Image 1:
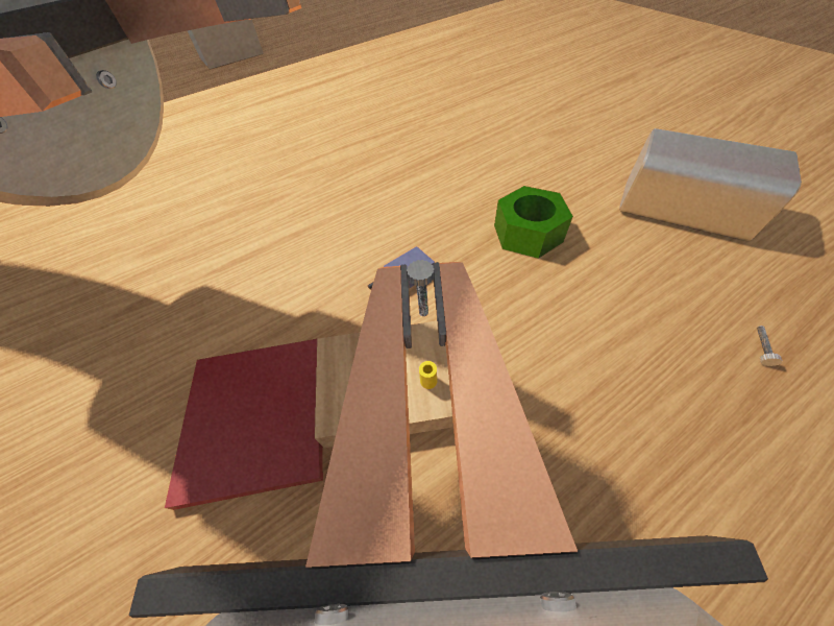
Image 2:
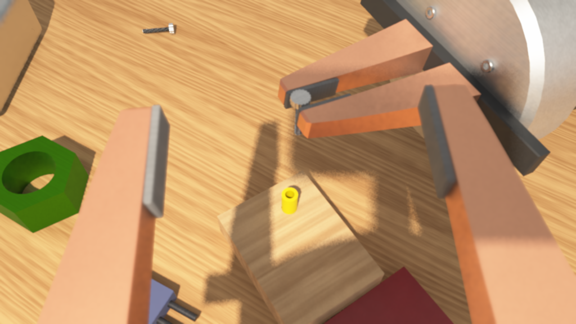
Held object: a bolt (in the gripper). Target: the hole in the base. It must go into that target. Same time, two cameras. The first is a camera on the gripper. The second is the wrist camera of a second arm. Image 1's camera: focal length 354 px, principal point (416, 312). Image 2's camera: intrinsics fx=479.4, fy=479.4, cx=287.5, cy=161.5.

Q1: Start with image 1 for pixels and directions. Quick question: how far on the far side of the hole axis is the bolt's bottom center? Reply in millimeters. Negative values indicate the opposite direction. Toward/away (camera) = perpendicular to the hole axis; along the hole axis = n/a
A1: -2.7
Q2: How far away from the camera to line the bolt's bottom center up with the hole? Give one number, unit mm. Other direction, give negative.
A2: 2.7
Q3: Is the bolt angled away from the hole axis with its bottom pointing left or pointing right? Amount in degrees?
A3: 0°
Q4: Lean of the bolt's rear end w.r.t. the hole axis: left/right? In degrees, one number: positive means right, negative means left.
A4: 0
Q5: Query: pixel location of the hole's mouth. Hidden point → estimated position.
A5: (427, 369)
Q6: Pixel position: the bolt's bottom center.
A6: (423, 313)
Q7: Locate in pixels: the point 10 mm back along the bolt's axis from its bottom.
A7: (422, 292)
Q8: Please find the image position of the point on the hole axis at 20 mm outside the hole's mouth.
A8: (426, 344)
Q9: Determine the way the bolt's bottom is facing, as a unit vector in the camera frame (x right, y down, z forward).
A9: [0.06, 0.58, 0.81]
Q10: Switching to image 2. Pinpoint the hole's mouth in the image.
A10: (289, 194)
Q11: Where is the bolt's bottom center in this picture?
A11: (298, 132)
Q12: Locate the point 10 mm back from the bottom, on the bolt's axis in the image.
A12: (299, 115)
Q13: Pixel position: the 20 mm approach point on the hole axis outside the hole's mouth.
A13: (290, 169)
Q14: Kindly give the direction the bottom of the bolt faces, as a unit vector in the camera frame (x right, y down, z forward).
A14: [-0.02, 0.57, 0.82]
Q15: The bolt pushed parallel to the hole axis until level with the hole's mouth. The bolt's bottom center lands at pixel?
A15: (295, 192)
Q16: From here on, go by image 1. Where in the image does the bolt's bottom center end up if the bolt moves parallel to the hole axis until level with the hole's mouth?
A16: (428, 374)
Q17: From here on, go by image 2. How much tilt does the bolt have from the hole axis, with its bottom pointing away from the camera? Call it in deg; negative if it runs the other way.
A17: 0
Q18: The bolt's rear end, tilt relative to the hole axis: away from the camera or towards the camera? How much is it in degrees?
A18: 0°
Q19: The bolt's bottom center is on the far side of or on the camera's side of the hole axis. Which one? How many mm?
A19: 1.3 mm to the far side
